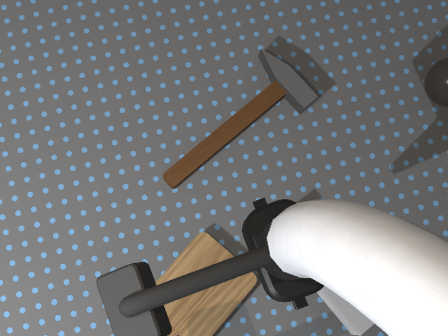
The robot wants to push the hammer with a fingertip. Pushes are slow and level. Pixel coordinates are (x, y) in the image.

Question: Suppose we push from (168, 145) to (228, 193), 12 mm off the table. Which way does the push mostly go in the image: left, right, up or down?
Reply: right

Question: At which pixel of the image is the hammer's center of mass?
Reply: (281, 90)

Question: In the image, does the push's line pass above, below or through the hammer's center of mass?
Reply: Below it

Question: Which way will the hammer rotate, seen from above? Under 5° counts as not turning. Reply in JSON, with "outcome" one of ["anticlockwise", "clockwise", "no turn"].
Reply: {"outcome": "anticlockwise"}
